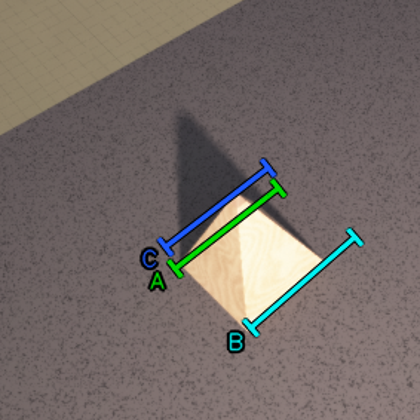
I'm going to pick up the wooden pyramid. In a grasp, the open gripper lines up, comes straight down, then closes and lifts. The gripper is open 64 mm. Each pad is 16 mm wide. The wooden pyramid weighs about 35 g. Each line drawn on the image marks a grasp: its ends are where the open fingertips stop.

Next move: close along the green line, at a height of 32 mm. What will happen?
It's held firmly, and lifts cleanly.
